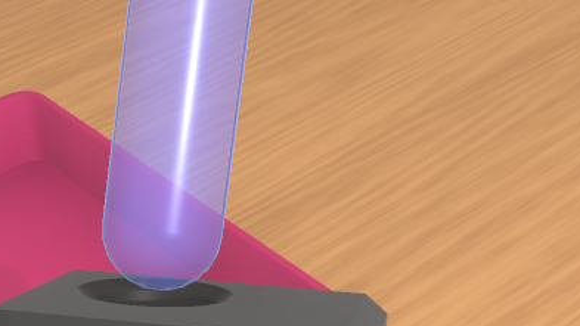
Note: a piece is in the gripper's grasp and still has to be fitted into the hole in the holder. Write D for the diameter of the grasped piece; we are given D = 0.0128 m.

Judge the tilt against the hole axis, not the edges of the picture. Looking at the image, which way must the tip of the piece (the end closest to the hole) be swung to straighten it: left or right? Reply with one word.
right

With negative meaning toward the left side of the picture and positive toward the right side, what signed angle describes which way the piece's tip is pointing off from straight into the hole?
-5°

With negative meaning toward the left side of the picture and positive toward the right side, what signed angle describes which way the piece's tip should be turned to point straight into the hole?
+5°

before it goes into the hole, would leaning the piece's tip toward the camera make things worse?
yes

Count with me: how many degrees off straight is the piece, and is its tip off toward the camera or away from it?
7 degrees, toward the camera.
